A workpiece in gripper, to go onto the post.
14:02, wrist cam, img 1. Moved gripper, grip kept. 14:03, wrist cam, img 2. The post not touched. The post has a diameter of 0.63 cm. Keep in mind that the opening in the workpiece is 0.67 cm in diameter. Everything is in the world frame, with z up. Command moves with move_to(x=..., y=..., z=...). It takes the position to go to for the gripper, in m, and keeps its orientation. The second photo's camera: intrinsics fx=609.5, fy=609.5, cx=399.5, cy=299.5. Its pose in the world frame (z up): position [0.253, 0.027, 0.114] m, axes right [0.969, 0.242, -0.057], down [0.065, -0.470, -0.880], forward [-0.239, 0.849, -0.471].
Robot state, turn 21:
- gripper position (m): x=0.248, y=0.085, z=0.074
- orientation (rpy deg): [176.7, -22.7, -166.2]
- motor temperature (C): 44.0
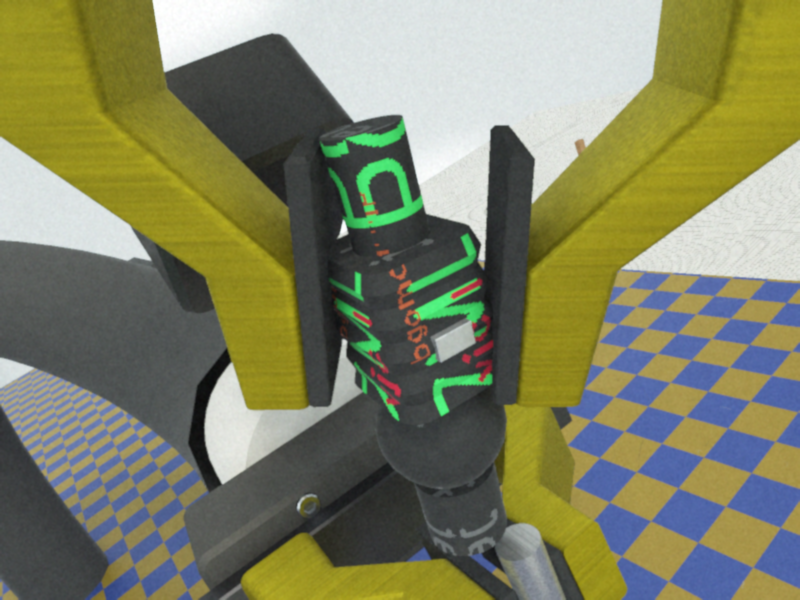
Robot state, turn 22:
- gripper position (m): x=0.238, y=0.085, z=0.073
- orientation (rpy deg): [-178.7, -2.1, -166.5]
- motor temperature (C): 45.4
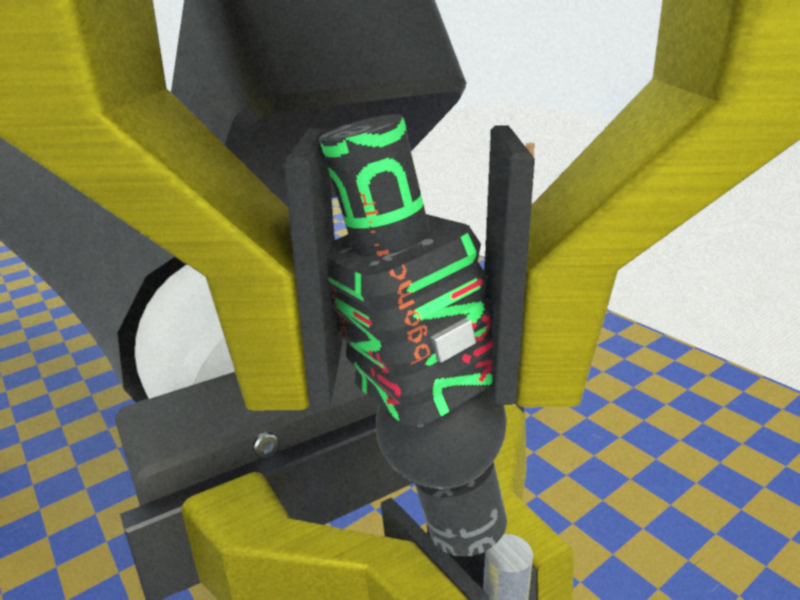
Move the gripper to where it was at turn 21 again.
move_to(x=0.248, y=0.085, z=0.074)
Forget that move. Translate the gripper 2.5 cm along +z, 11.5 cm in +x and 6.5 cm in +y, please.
move_to(x=0.353, y=0.150, z=0.098)
